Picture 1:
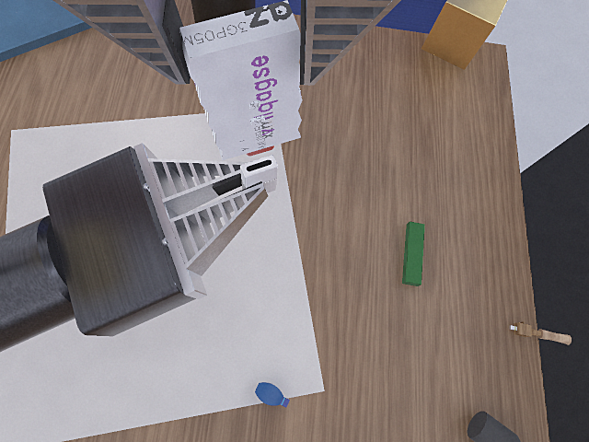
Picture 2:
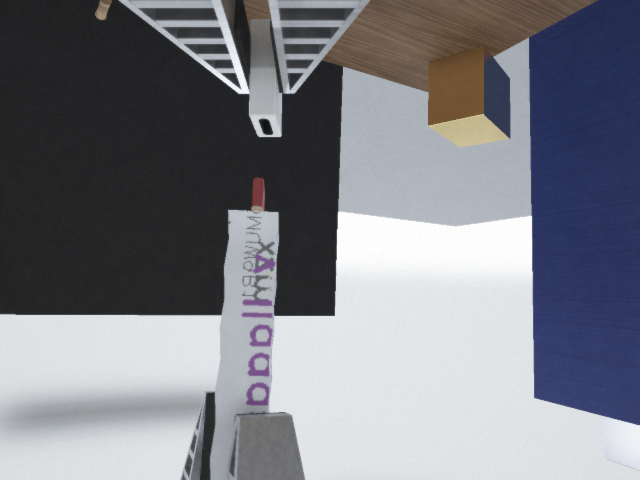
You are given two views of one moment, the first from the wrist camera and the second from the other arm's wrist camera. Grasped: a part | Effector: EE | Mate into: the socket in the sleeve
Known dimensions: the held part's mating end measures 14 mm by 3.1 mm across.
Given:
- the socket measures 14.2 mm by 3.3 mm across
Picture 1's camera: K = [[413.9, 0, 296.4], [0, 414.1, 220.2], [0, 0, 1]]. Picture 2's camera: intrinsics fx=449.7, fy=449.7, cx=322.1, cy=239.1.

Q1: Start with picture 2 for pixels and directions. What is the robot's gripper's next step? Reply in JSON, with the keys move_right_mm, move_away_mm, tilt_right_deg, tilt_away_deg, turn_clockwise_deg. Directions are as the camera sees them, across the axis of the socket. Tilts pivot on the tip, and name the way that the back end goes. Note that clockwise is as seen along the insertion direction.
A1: {"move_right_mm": 1.8, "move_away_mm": -0.2, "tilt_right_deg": 2, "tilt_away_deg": 5, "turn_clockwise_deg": -5}
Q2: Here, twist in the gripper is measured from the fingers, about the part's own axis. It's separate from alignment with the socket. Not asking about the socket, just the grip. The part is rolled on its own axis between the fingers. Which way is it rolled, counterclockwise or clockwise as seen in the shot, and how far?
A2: Counterclockwise, 19°
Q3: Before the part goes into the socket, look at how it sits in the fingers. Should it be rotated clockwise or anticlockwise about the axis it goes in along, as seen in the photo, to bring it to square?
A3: It should be rotated clockwise.
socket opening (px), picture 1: [259, 165]
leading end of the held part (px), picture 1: [260, 150]
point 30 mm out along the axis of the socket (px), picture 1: [259, 134]
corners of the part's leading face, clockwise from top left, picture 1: [246, 151], [272, 144], [273, 149], [248, 156]
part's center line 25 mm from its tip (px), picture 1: [255, 123]
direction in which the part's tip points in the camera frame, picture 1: [-0.01, 0.30, 0.95]
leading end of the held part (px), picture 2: [259, 185]
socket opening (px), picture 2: [266, 127]
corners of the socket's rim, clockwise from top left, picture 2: [257, 118], [268, 118], [274, 134], [263, 134]
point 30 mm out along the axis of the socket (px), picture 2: [264, 223]
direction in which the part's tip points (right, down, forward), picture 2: [0.03, -0.98, 0.21]
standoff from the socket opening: 18.2 mm
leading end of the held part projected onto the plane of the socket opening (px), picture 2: [260, 127]
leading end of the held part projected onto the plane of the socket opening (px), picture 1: [260, 168]
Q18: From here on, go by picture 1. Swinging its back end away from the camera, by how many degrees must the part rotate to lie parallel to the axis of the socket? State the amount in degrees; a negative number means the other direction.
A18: 4
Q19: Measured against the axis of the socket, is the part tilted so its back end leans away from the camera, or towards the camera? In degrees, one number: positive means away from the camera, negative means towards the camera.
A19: -4
